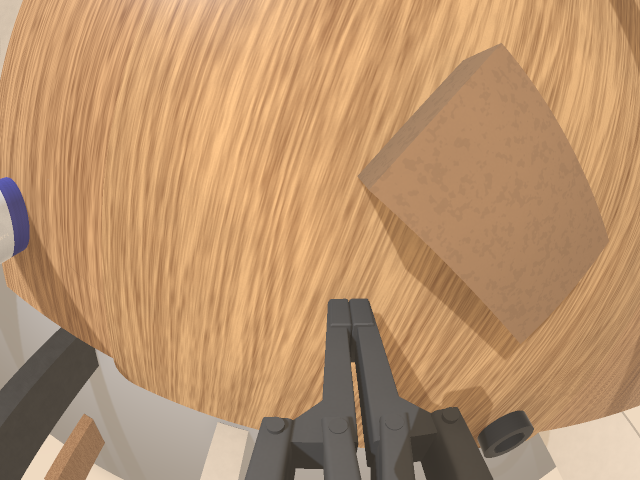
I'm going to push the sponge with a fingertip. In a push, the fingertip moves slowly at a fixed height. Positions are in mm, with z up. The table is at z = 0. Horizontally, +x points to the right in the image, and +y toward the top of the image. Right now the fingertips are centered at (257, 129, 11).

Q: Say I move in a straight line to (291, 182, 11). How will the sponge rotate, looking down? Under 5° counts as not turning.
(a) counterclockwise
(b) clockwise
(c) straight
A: b

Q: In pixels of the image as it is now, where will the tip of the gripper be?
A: (441, 199)

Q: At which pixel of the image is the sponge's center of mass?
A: (509, 209)

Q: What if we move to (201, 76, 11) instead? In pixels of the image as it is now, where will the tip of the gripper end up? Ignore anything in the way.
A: (241, 390)

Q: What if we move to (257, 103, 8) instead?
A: (344, 355)

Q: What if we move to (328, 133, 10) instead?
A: (491, 302)

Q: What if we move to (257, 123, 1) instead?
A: (345, 314)

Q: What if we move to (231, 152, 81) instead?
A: (244, 429)

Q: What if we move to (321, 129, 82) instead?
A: (559, 427)
